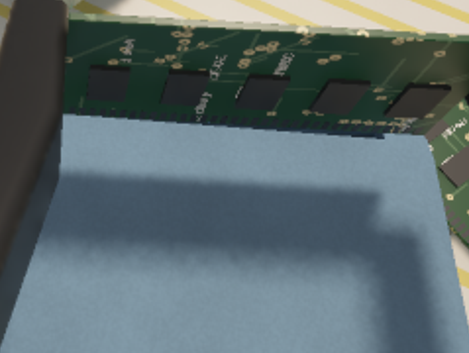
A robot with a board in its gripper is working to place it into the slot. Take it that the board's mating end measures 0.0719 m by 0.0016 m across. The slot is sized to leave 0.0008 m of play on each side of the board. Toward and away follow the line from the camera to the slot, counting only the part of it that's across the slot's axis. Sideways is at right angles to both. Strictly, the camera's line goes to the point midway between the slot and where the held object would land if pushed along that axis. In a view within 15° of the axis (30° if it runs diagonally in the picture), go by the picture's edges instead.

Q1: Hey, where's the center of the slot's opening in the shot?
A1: (218, 119)
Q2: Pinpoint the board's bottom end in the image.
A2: (241, 121)
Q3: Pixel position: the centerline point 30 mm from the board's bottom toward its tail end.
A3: (279, 50)
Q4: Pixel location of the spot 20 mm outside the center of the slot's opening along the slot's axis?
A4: (237, 80)
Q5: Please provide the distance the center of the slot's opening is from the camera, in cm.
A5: 18.1 cm
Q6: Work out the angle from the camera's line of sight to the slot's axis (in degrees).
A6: 26°
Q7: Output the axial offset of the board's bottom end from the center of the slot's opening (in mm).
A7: 17.3 mm
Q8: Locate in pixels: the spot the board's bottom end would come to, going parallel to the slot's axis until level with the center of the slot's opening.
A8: (224, 152)
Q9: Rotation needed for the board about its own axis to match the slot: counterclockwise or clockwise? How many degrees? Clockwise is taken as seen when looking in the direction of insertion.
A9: clockwise, 1°
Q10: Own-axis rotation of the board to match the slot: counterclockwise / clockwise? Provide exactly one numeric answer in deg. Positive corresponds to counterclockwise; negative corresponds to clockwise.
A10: -1
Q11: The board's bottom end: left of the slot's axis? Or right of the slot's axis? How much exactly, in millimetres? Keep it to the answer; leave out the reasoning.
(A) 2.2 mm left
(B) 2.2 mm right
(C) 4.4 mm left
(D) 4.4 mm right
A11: D
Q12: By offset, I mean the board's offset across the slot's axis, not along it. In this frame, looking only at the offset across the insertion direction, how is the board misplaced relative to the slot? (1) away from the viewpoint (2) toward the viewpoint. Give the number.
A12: 2
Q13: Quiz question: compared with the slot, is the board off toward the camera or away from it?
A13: Toward it
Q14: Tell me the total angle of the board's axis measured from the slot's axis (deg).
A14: 0°
